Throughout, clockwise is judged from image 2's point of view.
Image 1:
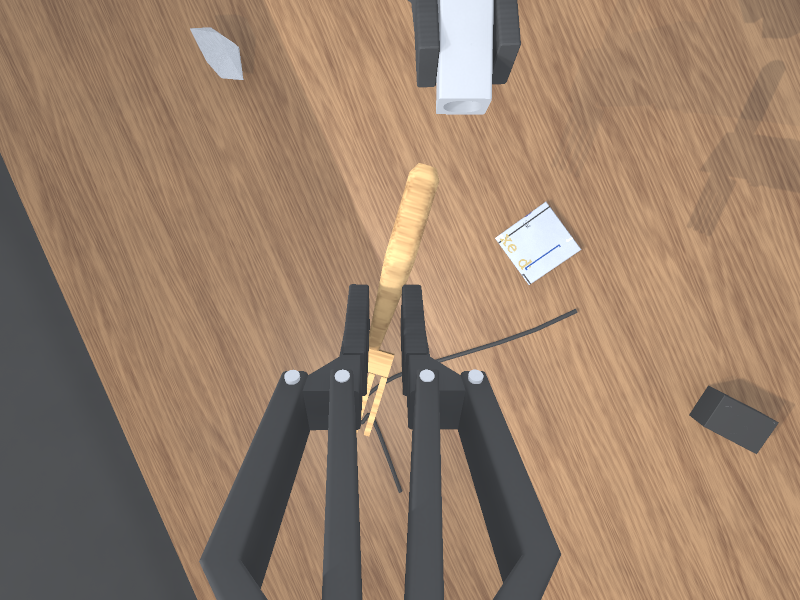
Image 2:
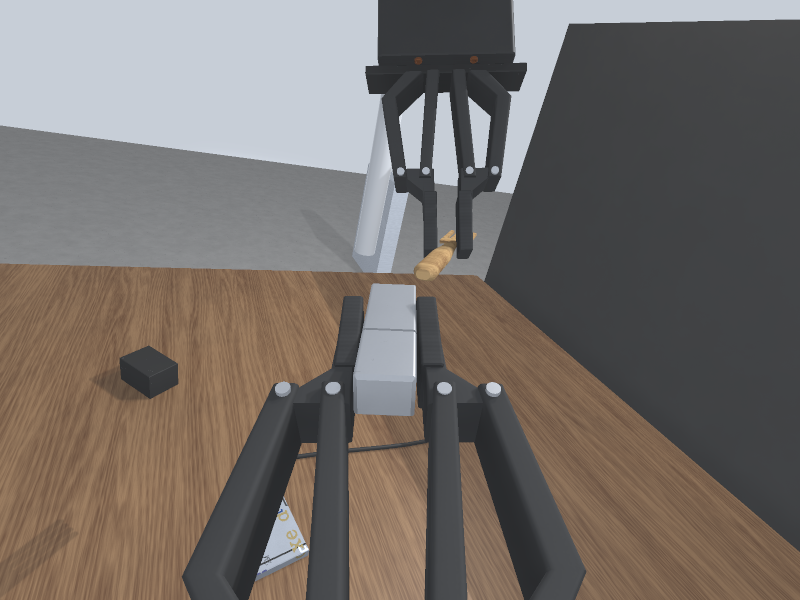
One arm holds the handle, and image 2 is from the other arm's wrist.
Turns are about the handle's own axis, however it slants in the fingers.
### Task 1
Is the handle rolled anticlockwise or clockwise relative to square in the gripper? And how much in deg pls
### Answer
Clockwise, 4 deg
